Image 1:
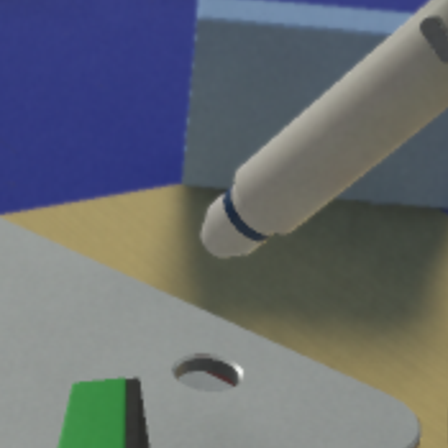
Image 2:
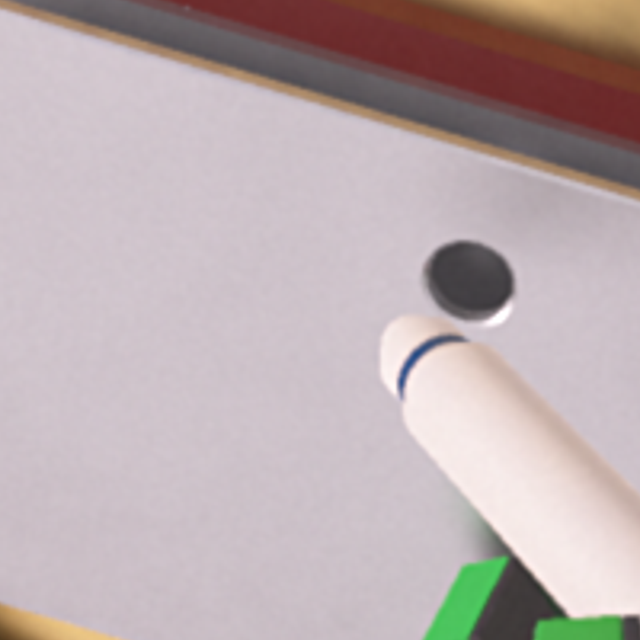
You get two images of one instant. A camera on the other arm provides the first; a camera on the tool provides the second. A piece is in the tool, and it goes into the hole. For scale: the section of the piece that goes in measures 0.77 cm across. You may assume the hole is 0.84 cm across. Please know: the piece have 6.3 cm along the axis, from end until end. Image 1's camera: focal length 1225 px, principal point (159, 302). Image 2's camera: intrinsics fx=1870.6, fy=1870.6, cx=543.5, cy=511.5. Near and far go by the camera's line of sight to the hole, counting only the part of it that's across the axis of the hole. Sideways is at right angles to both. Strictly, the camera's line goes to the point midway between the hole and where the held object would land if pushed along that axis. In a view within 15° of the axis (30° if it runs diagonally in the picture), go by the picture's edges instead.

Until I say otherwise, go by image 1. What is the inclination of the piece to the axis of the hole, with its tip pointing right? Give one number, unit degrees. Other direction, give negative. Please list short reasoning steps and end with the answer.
Tip at (214, 242)
30 mm back along its center line: (384, 100)
If it were straight, that would be at (240, 6)
The difference has a component of 151.9 px right
At about 8.94 px/mm, that's 151.9 / 8.94 = 17.0 mm
Its back end leans asin(17.0 / 30) = 35° that way, so its tip points left
Answer: -35
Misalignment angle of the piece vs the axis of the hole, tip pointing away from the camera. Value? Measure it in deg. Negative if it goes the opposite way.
19
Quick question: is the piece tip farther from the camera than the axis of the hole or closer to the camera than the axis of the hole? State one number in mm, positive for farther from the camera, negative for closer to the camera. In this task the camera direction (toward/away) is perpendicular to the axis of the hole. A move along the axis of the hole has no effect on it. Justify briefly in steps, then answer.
Image 1: tip at (214, 242), hole at (207, 372)
Image 2: tip at (404, 338), hole at (469, 284)
Let g be the gap along the axis, d the offset away from image 1's camera, and s the offset to the right in image 1
s ≈ -1.0 mm
In image 1 it looks 16.3 mm out along the axis: 0.85 g + 0.52 d = 16.3
In image 2 it looks 6.4 mm out along the axis: 0.49 g - 0.64 d - 0.59 s = 6.4
Solving: g = 16.8 mm, d = 3.8 mm
Answer: 3.8
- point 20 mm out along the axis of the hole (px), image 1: (223, 232)
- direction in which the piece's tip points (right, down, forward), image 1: [-0.60, 0.49, 0.63]
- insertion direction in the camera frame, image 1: [-0.08, 0.88, 0.48]
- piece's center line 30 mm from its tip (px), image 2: (578, 525)
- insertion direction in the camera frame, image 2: [0.16, -0.56, 0.82]
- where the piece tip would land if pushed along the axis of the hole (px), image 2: (444, 252)
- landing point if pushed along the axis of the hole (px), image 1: (202, 356)
